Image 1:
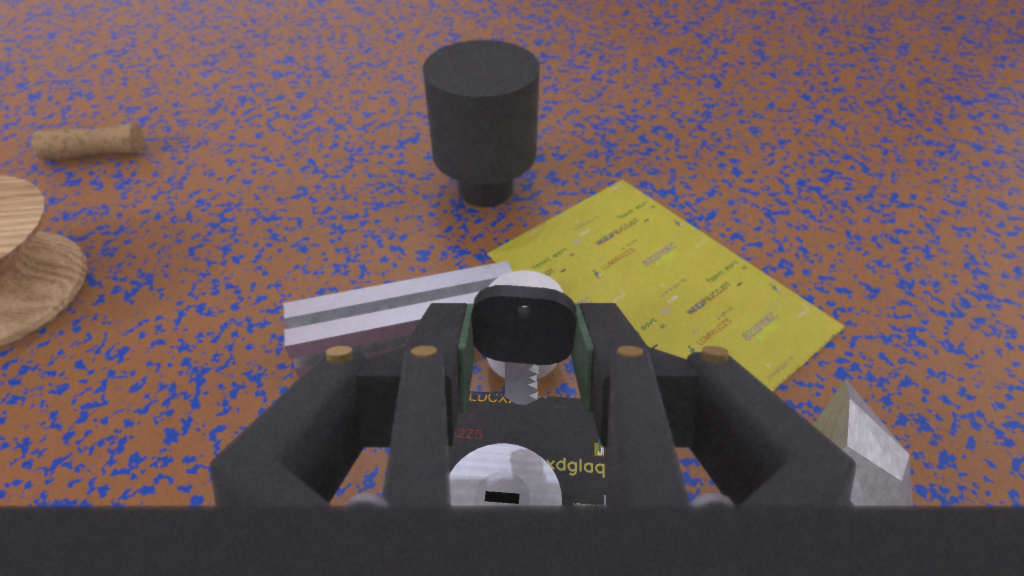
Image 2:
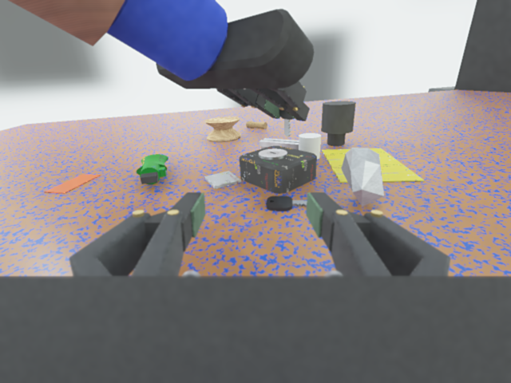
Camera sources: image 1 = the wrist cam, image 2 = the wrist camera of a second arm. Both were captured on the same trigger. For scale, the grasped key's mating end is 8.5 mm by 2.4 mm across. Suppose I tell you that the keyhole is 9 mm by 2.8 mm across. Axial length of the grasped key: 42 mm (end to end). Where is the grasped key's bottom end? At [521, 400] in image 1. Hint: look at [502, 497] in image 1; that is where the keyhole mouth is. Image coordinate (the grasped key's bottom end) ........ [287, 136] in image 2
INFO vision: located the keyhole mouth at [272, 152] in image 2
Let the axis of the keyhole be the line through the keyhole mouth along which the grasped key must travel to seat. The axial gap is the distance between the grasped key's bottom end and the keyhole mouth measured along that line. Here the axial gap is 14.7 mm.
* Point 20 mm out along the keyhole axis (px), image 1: [501, 461]
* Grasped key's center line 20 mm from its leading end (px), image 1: [522, 354]
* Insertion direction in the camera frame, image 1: [0.00, 0.68, 0.73]
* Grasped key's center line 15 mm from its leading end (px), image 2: [287, 122]
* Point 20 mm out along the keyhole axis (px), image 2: [272, 134]
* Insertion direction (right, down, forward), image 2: [0.06, 0.91, 0.41]
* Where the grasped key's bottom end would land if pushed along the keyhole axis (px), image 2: [287, 149]
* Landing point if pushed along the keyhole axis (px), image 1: [520, 429]
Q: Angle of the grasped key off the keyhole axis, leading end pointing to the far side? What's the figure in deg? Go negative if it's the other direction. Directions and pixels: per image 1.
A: -0.6
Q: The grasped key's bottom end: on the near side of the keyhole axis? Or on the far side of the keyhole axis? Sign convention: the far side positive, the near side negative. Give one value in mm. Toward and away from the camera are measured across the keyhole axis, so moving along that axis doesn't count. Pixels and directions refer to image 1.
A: 20
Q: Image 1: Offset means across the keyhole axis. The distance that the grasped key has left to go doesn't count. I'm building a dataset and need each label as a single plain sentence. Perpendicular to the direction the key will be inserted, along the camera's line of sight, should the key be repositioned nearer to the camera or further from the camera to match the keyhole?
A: It should be repositioned nearer to the camera.
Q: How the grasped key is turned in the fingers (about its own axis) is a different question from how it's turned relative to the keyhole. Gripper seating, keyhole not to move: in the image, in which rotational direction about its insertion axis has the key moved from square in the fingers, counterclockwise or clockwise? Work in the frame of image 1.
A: Clockwise
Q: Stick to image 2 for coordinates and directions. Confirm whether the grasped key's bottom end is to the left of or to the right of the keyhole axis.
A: Right
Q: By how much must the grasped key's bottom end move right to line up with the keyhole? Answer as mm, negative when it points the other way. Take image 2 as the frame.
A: -16
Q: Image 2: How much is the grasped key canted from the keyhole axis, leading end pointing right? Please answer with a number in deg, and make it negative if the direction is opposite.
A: -0.6
